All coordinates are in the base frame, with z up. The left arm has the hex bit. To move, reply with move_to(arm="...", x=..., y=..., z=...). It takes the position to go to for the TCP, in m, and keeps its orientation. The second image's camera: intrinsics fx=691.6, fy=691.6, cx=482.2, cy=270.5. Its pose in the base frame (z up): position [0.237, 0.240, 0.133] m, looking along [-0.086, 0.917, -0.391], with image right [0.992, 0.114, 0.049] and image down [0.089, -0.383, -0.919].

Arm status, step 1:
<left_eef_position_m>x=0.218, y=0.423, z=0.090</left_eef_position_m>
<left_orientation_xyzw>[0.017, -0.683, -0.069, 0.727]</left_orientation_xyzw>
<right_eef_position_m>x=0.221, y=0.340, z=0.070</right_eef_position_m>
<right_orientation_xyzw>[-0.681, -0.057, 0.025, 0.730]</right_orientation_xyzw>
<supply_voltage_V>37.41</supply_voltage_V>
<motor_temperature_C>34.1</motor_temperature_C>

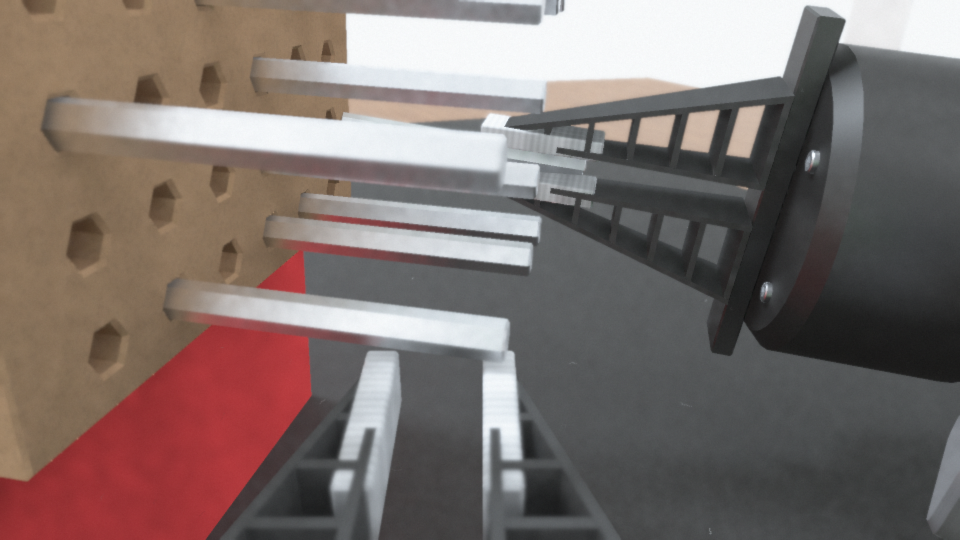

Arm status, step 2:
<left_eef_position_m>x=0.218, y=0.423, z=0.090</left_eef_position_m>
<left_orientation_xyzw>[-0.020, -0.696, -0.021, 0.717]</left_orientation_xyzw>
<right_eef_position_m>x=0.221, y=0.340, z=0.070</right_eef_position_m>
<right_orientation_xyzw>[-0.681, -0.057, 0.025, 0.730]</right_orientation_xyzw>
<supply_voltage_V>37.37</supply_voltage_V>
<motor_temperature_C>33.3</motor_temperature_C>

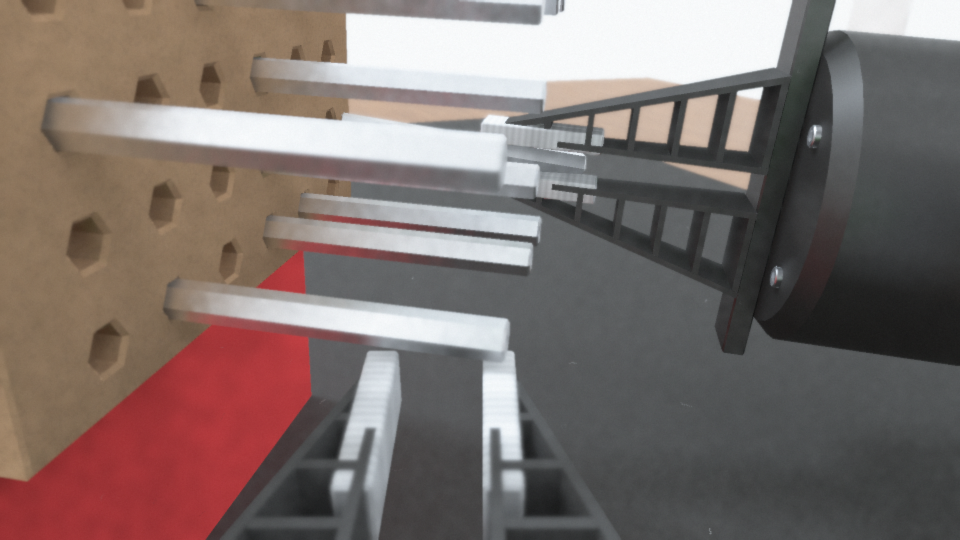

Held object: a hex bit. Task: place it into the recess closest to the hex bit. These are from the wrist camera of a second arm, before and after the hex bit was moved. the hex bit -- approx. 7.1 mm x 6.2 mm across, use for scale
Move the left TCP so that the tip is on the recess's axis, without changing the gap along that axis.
move_to(arm="left", x=0.218, y=0.423, z=0.090)

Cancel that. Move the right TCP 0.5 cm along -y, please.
move_to(arm="right", x=0.221, y=0.335, z=0.070)
